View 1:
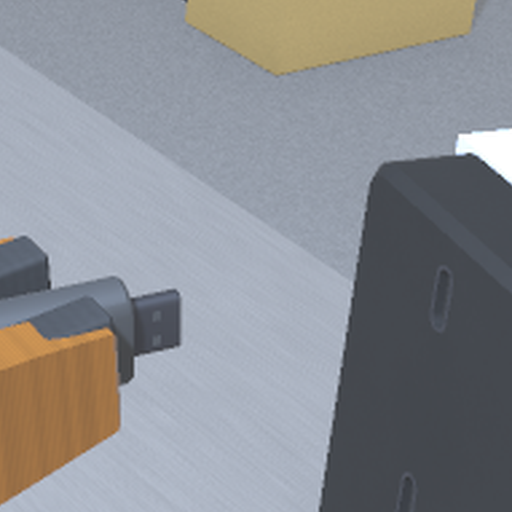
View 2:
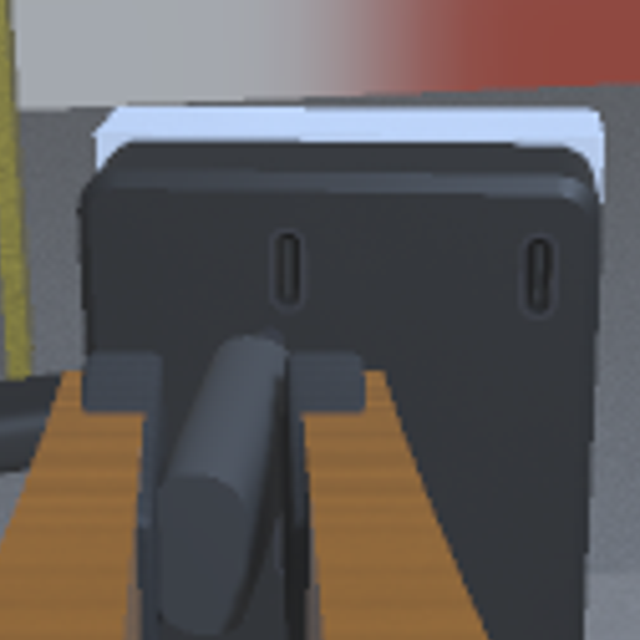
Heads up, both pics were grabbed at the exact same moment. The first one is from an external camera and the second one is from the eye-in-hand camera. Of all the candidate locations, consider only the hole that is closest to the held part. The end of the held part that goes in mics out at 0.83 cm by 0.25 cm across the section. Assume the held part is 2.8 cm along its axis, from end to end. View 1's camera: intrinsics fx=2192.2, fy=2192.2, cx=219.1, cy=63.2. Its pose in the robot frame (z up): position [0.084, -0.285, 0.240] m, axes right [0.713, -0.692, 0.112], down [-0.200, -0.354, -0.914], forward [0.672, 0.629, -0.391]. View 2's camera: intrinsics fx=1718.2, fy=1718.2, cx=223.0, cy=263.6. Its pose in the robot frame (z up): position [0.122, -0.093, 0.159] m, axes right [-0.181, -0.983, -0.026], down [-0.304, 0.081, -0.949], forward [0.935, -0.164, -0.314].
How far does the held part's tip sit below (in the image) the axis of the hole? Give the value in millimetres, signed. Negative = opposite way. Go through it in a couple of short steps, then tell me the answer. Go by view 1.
Tip at x=178, y=317, hole at x=441, y=299
Gap along the axis ≈ 41.1 mm
Pushed straight in, it lands at x=459, y=278
Its miss has a component of 17.6 px toward the top of the picture
Scale that way ≈ 7.53 px/mm
Offset = 17.6 / 7.53 = 2.3 mm
=> -2.3
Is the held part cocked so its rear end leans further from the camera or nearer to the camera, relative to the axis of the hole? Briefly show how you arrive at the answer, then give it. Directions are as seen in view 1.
Tip at x=178, y=317
10 mm back along its center line: x=102, y=334
If it were straight, that would be at x=104, y=327
The difference has a component of 3.9 px further from the camera
At about 3.03 px/mm, that's 3.9 / 3.03 = 1.3 mm
Its rear end leans asin(1.3 / 10) = 7° that way, so its tip points nearer to the camera
=> further
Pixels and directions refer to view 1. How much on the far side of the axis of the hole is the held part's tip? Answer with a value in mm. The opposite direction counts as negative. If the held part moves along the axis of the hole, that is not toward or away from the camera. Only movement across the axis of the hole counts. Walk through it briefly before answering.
View 1: tip at x=178, y=317, hole at x=441, y=299
View 2: tip at x=270, y=368, hole at x=287, y=270
Let g be the gap along the axis, d the offset away from view 1's camera, and s the offset downward in view 1
s ≈ -2.3 mm
In view 1 it looks 32.6 mm out along the axis: 0.86 g + 0.51 d = 32.6
In view 2 it looks 1.5 mm across the axis (right is positive): -0.61 d + 0.79 s = 1.5
Solving: g = 41.1 mm, d = -5.4 mm
=> -5.4
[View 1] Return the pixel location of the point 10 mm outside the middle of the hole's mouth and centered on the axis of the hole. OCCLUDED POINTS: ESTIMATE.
x=377, y=308
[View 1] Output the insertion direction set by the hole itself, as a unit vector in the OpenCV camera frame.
[0.90, -0.07, 0.43]
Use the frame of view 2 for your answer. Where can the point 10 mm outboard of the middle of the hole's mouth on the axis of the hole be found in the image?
x=276, y=301
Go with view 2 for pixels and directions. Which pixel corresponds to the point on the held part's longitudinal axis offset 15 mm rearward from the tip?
x=235, y=461
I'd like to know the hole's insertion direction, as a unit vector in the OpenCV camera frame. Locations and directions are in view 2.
[0.15, -0.31, 0.94]
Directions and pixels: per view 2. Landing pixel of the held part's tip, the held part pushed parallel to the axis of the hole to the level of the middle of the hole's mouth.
x=316, y=228
